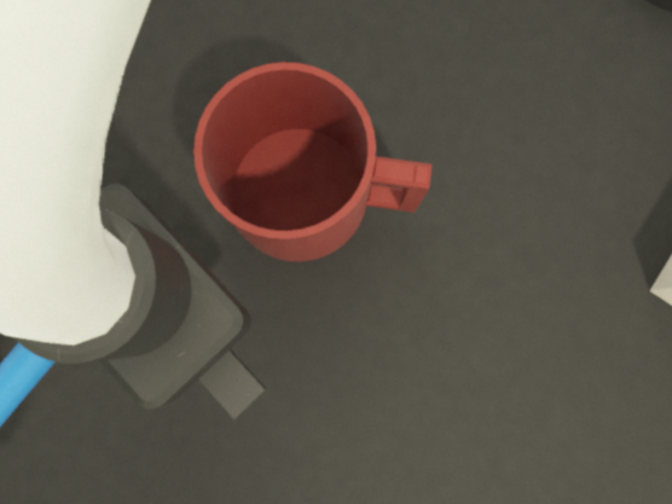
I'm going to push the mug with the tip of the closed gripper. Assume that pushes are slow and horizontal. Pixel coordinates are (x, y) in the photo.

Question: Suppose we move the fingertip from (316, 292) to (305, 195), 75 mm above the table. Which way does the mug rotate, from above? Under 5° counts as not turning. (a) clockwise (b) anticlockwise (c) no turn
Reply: c
